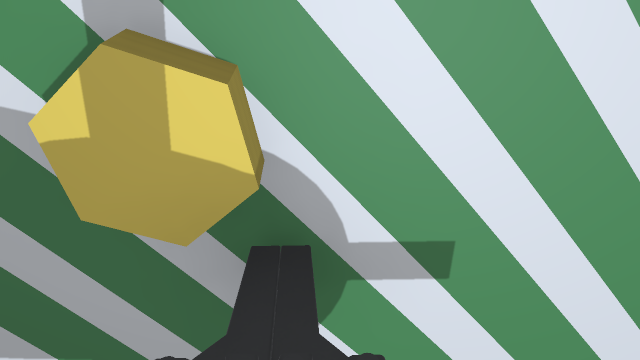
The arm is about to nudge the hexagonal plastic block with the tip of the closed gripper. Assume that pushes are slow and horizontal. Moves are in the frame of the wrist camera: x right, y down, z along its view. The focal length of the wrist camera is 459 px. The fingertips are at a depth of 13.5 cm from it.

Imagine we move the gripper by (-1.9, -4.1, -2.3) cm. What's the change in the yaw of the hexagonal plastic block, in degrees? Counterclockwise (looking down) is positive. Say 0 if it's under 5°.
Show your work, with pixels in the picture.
The push goes from (282, 274) to (198, 128).
In the picture, it goes mostly up.
The center of mass is at (158, 143). Projected to the push's height, it's at (161, 138).
The push's line passes right of the center of mass.
Pushing up, right of the center of mass, turns it counterclockwise.
Answer: 27
